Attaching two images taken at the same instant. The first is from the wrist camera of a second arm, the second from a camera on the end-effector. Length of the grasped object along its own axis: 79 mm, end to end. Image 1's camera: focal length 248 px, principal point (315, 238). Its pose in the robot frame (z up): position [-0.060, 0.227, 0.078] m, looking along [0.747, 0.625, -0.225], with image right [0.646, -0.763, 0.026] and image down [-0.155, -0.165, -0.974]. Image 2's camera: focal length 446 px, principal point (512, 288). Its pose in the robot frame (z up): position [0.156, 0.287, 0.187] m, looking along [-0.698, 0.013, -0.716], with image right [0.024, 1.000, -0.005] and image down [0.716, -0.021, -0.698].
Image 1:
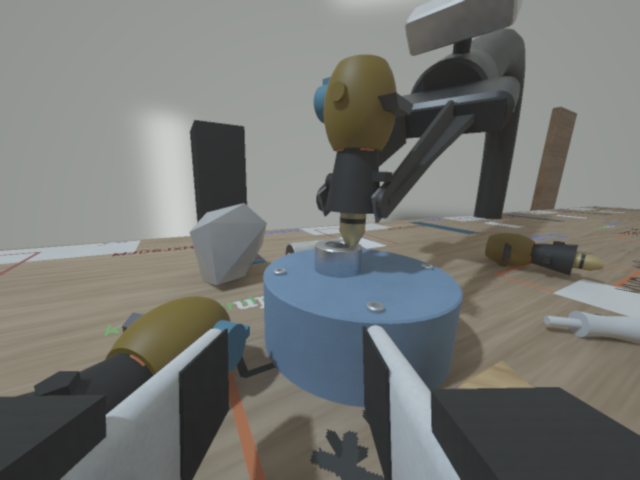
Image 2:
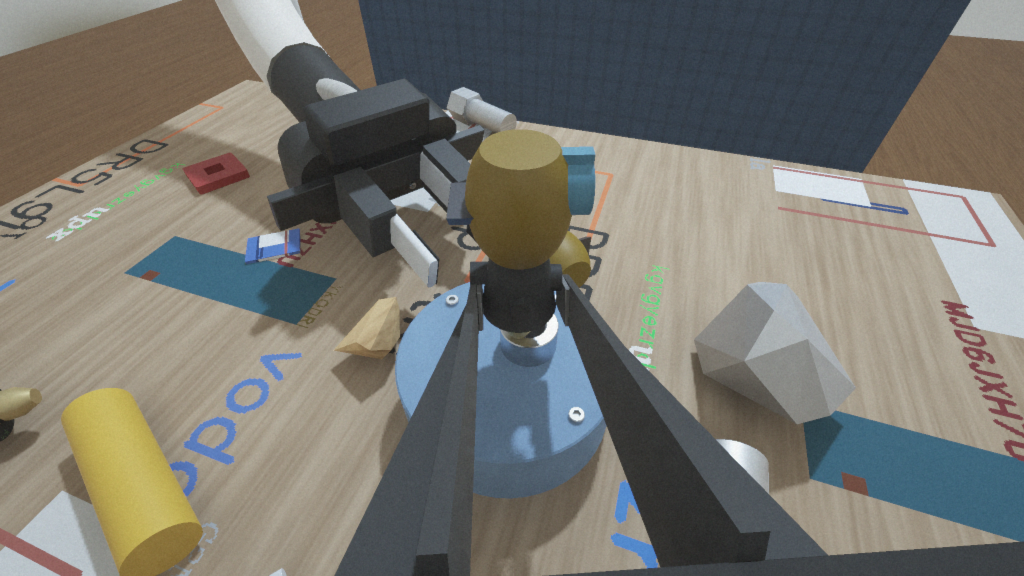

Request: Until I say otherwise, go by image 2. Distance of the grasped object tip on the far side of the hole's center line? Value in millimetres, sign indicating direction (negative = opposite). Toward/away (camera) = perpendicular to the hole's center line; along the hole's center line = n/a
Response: -4.9
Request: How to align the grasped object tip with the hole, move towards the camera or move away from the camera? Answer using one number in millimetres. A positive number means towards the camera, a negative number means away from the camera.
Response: -4.9
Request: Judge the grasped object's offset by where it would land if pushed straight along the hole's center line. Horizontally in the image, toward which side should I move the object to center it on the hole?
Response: The right.
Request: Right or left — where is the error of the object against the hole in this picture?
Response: Left
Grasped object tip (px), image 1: (351, 243)
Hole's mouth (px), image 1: (338, 244)
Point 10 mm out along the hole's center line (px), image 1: (339, 225)
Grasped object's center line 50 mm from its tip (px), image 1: (357, 138)
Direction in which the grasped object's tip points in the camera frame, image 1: [-0.03, 0.97, 0.22]
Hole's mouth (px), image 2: (529, 323)
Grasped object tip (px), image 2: (518, 332)
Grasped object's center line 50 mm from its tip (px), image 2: (519, 232)
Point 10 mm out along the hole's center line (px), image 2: (529, 307)
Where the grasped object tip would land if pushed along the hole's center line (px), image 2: (518, 333)
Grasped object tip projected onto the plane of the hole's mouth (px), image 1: (351, 244)
